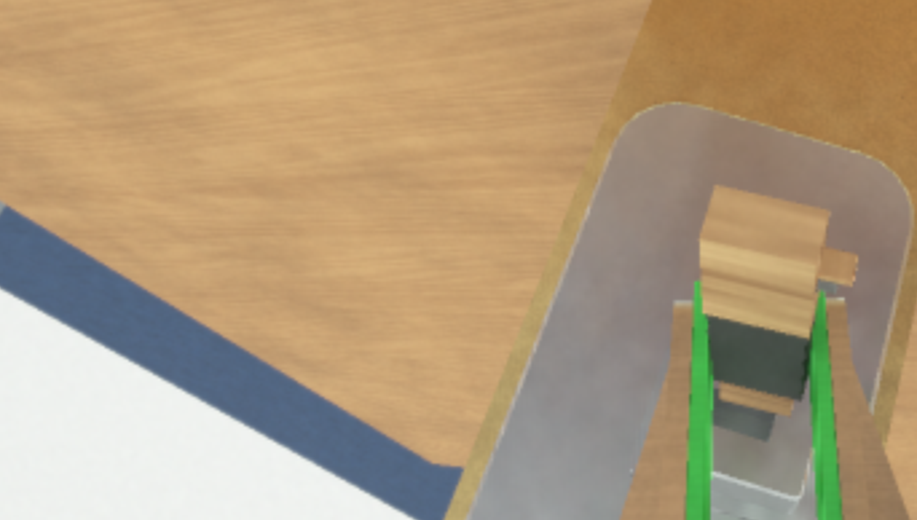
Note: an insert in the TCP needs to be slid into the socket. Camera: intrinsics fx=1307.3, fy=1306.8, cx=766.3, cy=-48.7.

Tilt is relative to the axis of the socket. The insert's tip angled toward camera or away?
toward
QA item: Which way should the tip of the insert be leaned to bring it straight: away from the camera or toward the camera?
The tip should be leaned 2° away from the camera.
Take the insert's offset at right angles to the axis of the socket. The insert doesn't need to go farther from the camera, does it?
Yes, it does.
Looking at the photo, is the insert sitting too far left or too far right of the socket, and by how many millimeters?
Too far right, 1.6 mm
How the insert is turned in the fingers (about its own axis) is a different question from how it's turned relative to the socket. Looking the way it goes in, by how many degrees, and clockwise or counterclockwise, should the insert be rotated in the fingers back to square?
It should be rotated 15° counterclockwise back to square.
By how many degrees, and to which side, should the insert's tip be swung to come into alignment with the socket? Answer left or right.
5 degrees, left
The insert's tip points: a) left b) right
b
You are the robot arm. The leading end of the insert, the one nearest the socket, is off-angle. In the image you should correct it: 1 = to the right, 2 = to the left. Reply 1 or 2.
2
